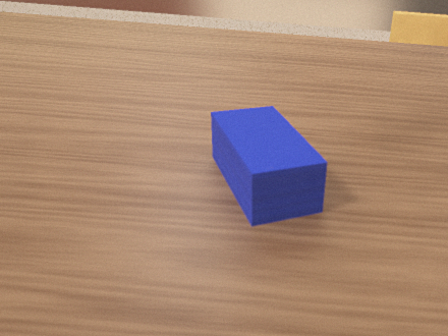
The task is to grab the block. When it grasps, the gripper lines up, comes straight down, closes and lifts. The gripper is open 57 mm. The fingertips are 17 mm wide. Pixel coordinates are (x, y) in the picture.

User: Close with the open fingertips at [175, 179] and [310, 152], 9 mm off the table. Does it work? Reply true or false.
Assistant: true
